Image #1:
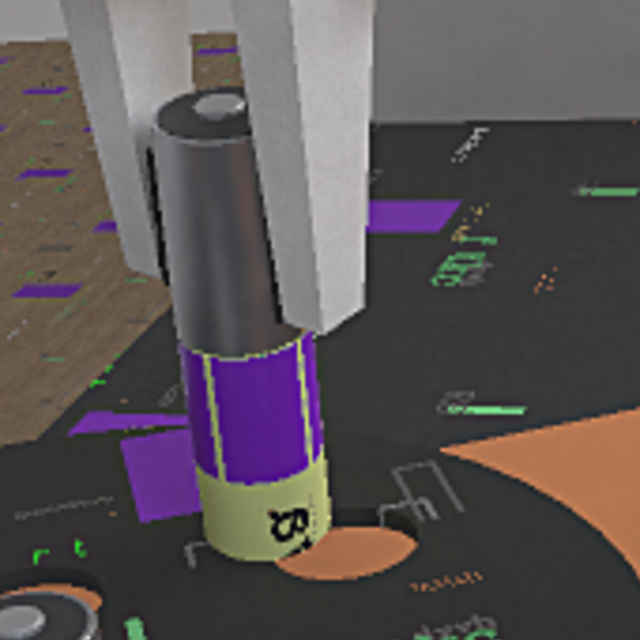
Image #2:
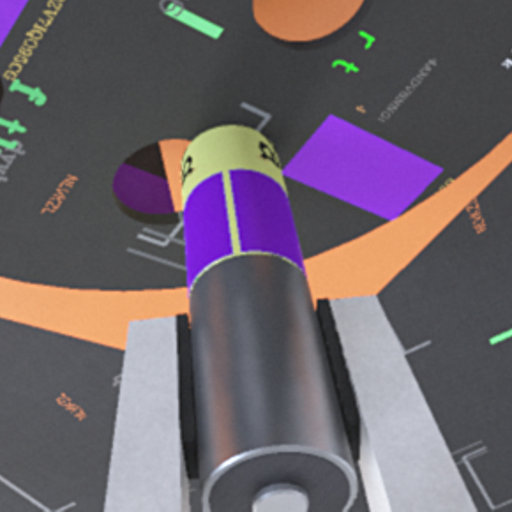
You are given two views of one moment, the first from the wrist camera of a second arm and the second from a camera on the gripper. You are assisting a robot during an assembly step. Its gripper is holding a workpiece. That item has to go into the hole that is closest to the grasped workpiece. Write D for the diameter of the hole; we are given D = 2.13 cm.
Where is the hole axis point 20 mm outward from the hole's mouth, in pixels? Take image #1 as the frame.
[327, 415]
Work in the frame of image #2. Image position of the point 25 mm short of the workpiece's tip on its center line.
[243, 258]
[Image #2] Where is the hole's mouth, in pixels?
[168, 184]
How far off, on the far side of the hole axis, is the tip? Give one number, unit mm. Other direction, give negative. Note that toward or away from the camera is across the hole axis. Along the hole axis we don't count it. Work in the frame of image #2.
-1.6
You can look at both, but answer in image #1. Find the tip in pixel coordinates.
[267, 525]
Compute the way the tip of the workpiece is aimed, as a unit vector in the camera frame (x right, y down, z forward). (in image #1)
[0.05, 0.88, 0.46]
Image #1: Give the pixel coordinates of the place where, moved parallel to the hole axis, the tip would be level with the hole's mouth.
[268, 533]
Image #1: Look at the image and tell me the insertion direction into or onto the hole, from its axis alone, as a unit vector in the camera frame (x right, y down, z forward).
[0.10, 0.94, 0.33]
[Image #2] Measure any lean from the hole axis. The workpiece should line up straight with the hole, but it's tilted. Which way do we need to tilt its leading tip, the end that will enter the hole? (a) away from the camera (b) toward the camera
b
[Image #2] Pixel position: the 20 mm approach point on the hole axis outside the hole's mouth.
[186, 262]
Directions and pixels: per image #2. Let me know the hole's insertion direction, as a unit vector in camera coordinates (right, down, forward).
[-0.18, -0.56, 0.81]
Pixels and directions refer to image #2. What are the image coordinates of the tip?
[229, 165]
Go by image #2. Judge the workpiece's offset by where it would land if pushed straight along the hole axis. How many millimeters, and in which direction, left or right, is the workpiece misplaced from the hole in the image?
12.0 mm, right
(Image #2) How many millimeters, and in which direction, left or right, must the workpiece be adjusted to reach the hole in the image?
12.0 mm, left
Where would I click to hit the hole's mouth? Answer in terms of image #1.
[344, 542]
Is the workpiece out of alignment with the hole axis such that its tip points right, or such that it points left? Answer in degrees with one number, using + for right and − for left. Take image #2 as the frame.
6
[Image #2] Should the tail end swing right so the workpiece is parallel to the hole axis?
yes
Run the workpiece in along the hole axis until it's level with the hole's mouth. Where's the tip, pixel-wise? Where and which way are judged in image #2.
[227, 160]
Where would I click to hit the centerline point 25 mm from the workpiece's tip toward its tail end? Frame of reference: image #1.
[250, 378]
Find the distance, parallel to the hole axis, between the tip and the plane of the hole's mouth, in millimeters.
1.4 mm
